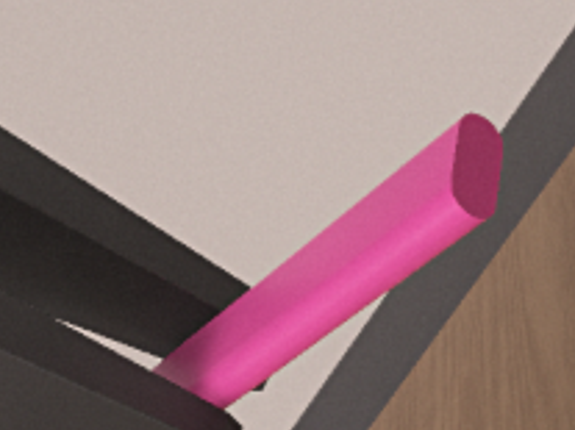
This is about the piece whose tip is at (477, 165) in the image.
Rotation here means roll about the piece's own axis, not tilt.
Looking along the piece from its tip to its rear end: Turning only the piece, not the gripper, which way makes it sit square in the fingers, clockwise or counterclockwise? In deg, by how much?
Clockwise, 12.0°
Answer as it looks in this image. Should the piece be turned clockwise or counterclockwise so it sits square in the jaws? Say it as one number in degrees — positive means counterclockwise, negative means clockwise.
-12.0
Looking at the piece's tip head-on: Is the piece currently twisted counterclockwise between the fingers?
Yes
